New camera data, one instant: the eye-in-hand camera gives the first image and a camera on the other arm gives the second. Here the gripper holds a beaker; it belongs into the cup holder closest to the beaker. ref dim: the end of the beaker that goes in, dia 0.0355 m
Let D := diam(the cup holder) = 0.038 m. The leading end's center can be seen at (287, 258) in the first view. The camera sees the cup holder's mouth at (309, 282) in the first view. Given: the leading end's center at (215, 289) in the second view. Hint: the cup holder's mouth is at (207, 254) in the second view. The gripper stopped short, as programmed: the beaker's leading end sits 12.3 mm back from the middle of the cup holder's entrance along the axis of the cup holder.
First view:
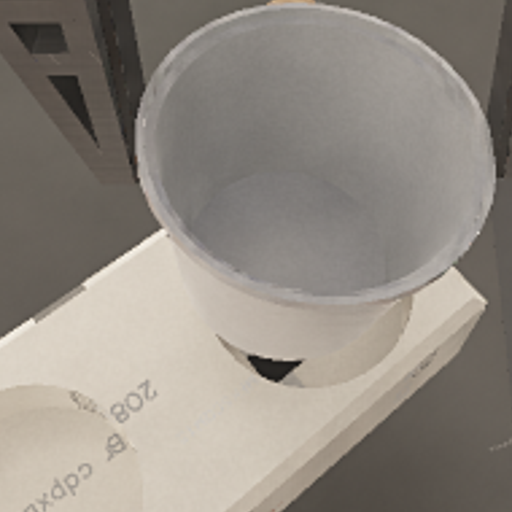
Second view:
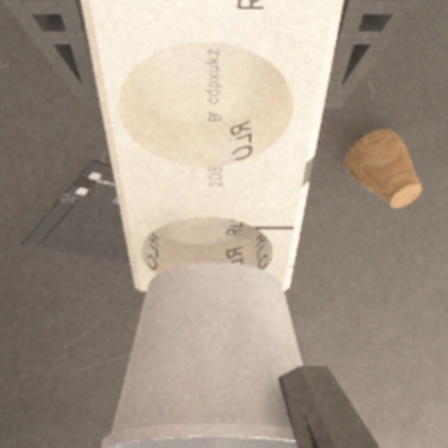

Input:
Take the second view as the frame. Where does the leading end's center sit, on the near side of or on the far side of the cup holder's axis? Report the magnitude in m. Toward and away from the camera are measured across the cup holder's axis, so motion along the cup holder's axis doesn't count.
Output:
Near side, 0.0039 m

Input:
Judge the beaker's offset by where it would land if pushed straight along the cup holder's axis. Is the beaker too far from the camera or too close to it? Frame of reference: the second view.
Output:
Too close to the camera, by 3.9 mm.

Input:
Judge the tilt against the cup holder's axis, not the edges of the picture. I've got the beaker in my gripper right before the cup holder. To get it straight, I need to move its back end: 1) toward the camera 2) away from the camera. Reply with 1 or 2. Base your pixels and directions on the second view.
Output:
1

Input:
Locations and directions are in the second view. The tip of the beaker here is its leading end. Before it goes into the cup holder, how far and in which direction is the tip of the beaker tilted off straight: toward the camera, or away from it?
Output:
7° toward the camera
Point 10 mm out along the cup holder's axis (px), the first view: (312, 260)
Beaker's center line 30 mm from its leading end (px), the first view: (314, 160)
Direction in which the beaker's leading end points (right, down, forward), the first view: [-0.18, 0.60, 0.78]
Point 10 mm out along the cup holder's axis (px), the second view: (207, 288)
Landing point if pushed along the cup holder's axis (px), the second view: (214, 247)
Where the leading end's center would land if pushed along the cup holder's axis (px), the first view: (285, 286)

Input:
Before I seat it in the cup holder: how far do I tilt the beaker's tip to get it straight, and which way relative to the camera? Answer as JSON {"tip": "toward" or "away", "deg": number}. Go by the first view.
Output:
{"tip": "away", "deg": 5}

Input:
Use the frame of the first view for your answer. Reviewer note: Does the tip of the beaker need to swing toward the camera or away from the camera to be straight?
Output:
The tip needs to swing 5° away from the camera.

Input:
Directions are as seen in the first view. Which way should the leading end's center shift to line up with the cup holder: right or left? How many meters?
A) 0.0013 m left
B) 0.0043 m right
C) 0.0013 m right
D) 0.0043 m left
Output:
B

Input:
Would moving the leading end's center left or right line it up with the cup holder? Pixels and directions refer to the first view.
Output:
Right
